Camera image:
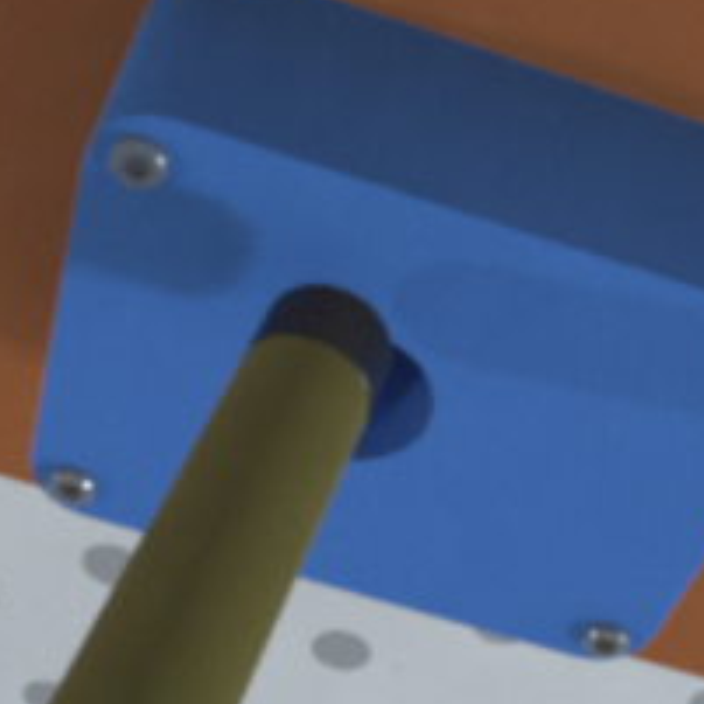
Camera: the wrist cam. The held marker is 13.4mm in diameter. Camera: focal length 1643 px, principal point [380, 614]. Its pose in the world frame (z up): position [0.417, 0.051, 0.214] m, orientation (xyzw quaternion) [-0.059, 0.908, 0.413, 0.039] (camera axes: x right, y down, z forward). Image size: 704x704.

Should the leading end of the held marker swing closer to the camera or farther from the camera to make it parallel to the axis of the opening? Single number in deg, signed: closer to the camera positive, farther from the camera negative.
4
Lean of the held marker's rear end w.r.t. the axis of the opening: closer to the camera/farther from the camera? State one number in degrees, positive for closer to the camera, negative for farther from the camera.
4
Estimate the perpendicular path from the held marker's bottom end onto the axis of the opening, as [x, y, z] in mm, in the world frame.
[-1.7, 15.5, 0.0]
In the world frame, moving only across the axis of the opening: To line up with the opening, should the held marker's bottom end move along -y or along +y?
+y
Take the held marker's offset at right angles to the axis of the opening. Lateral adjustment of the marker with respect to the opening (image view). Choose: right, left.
Right
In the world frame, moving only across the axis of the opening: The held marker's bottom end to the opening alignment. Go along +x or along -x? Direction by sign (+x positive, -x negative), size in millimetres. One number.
-2
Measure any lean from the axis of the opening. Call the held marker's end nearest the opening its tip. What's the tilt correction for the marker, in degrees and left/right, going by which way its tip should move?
8° left
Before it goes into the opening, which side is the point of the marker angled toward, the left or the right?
It's angled toward the right.
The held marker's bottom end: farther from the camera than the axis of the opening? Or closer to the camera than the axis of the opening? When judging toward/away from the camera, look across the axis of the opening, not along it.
closer
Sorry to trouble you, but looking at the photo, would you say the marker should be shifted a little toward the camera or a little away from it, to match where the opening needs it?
away
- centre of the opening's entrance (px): [349, 397]
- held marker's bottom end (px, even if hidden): [330, 336]
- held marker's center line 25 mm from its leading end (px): [255, 485]
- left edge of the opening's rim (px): [265, 379]
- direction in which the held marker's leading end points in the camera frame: [0.25, -0.66, 0.71]
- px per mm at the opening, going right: 9.0
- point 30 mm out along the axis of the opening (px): [309, 595]
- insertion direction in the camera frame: [0.12, -0.74, 0.66]
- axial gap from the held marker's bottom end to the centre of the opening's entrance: 9 mm
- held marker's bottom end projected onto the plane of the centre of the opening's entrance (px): [341, 283]
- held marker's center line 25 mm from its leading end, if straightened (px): [291, 510]
